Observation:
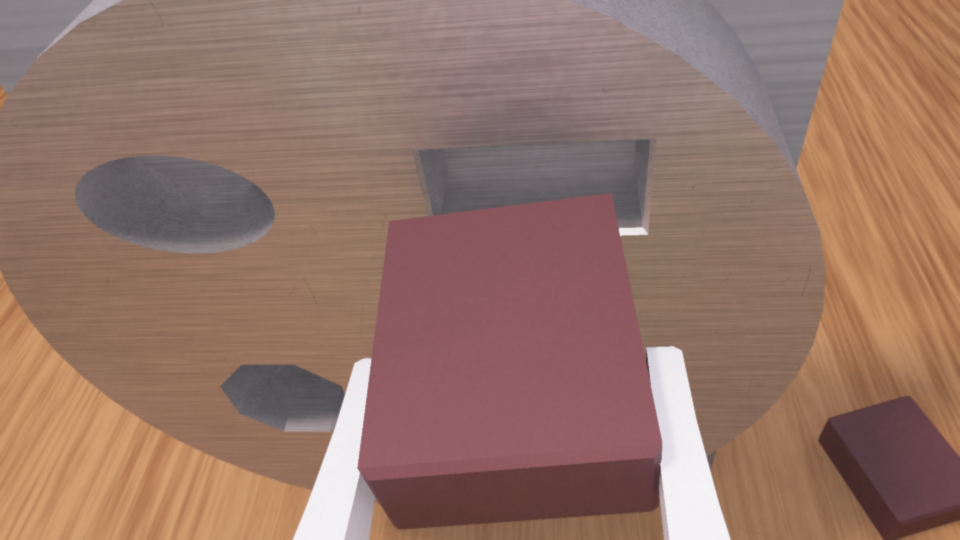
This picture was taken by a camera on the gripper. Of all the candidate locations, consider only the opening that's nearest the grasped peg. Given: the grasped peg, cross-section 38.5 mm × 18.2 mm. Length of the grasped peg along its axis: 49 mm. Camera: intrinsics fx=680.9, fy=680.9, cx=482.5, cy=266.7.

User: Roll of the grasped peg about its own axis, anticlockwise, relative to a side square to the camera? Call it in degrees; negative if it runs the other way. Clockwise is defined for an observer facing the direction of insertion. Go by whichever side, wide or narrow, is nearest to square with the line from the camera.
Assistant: 6

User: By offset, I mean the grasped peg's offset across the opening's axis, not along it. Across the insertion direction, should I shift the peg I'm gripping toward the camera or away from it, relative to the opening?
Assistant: I should shift it toward the camera.

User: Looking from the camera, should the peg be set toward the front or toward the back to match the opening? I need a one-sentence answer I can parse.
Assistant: It should be set toward the front.

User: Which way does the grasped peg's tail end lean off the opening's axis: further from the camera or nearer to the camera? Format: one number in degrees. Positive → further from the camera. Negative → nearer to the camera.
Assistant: 0

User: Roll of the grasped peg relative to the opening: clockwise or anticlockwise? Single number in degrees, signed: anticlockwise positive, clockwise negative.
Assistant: 3

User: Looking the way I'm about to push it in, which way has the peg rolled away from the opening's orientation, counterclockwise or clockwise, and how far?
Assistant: Counterclockwise, 3°.

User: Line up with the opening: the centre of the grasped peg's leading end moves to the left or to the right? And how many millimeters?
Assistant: Right, 5.1 mm

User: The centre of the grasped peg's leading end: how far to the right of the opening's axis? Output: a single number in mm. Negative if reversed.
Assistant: -5.1
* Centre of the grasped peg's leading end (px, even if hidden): (505, 239)
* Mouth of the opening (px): (535, 194)
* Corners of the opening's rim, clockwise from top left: (418, 154), (650, 143), (643, 231), (436, 237)
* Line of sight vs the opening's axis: 41°
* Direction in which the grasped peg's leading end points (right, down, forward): [-0.01, -0.73, 0.68]
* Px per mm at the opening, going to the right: 5.2
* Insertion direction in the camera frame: [0.07, -0.73, 0.68]
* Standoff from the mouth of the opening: 11.1 mm
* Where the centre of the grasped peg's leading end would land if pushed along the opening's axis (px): (508, 199)
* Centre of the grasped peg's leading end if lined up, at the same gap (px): (534, 234)
